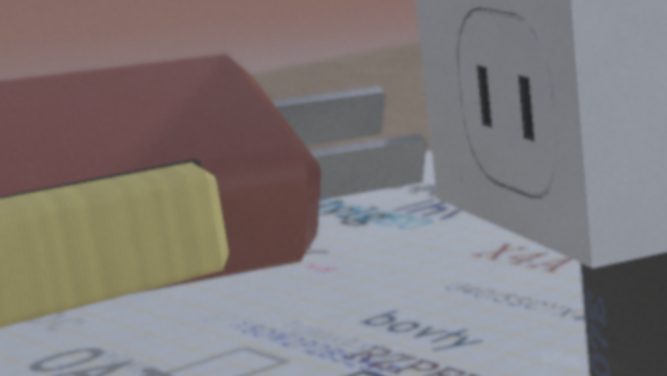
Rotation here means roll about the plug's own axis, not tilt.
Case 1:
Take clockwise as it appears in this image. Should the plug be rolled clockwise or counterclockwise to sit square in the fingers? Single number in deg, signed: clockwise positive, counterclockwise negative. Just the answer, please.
-22
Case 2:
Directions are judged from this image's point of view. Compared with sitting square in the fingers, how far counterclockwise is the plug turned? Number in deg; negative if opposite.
-22
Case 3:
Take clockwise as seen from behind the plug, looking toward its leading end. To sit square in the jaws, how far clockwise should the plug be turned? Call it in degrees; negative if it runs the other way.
-22
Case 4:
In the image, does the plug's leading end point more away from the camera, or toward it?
Away
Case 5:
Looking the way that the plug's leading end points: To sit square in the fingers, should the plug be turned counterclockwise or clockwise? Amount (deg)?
Counterclockwise, 22°
